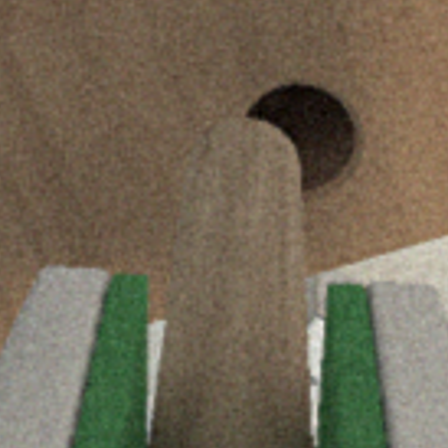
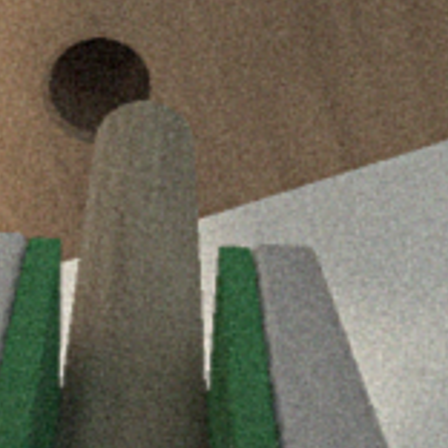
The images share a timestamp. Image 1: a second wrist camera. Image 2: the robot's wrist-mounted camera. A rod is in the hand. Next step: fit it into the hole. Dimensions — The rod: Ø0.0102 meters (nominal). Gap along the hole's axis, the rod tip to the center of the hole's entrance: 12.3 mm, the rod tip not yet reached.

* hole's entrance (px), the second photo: [100, 89]
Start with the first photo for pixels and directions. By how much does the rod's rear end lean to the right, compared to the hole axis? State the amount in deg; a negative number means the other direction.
1
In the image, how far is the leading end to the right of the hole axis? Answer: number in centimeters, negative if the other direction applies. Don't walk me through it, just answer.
-0.5
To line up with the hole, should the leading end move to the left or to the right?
right
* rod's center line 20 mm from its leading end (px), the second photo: [140, 236]
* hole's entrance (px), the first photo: [297, 141]
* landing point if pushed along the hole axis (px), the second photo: [144, 105]
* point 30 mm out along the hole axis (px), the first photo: [295, 281]
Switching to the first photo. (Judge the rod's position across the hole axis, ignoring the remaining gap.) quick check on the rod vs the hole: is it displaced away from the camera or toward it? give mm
toward the camera, 2 mm
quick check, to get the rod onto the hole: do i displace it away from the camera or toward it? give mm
away from the camera, 2 mm
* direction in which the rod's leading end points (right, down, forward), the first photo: [0.02, -0.45, 0.89]
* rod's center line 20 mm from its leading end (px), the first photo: [238, 272]
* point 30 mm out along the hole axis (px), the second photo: [91, 206]
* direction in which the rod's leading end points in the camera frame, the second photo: [0.02, -0.45, 0.89]
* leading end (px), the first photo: [243, 171]
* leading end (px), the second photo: [144, 148]
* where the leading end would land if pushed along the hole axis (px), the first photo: [248, 123]
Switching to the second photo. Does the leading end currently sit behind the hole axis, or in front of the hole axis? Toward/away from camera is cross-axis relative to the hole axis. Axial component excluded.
behind
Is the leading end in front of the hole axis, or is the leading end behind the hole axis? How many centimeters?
0.2 cm behind
